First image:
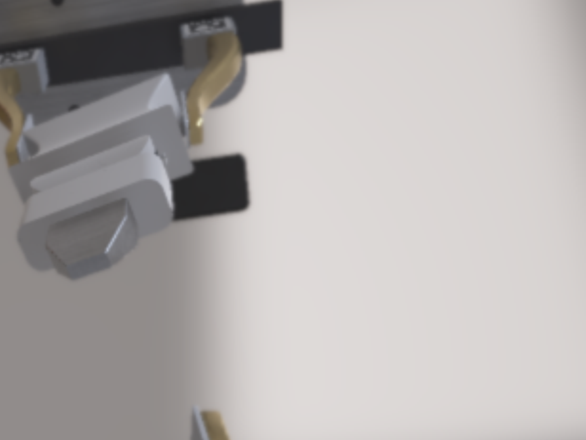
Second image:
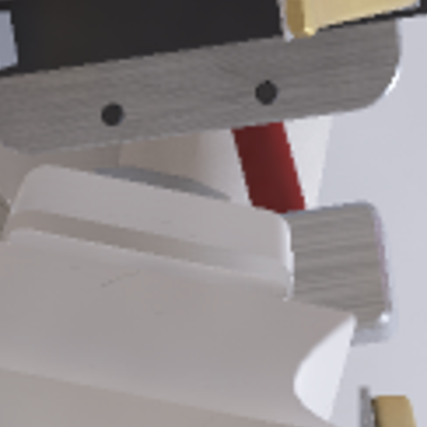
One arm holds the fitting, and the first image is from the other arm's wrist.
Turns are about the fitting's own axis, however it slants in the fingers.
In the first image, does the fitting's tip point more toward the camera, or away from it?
Toward
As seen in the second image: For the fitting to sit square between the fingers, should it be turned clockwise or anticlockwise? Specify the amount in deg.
Anticlockwise, 13°
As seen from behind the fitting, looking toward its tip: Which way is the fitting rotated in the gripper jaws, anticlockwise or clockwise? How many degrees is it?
Clockwise, 13°
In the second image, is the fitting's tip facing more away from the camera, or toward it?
Away
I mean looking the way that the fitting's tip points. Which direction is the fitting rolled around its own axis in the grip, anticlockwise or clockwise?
Clockwise
